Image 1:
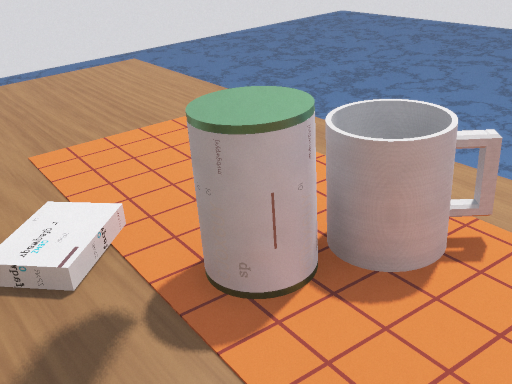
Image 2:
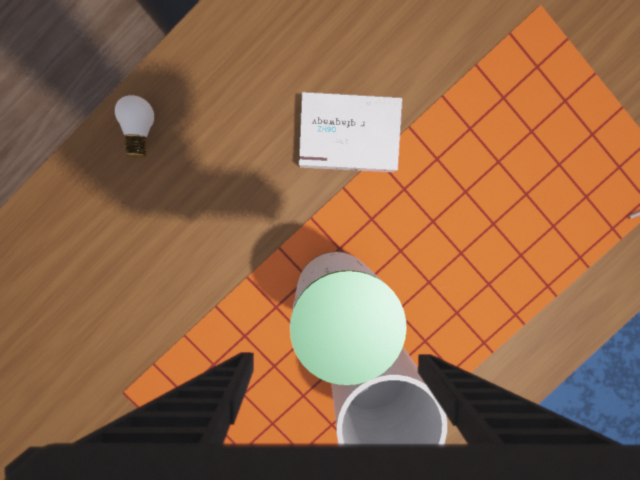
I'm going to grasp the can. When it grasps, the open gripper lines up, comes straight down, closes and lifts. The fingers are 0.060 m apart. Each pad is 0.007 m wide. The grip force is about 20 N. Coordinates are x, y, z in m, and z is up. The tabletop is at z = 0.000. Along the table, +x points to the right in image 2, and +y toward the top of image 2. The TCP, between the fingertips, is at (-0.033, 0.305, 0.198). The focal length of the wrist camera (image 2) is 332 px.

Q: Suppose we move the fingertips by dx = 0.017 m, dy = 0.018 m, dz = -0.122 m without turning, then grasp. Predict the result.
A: It slips out as the fingers close.

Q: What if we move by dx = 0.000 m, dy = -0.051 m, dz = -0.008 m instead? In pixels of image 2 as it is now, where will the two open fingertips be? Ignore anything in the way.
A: (259, 476) and (408, 476)

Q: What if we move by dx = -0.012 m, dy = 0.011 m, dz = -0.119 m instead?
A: (265, 273) and (348, 274)

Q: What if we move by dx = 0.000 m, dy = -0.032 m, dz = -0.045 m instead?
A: (270, 383) and (388, 384)
